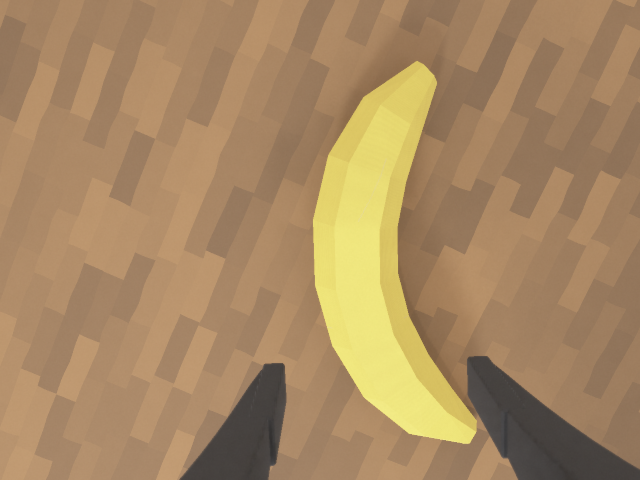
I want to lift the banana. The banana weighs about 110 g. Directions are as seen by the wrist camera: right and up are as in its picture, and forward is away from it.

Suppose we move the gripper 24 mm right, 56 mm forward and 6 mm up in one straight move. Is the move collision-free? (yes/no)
yes

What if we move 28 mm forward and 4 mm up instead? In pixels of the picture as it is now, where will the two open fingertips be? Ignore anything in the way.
(290, 346) and (444, 341)

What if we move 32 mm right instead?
(407, 382) and (589, 376)

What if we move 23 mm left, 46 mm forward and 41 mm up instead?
(226, 231) and (367, 225)
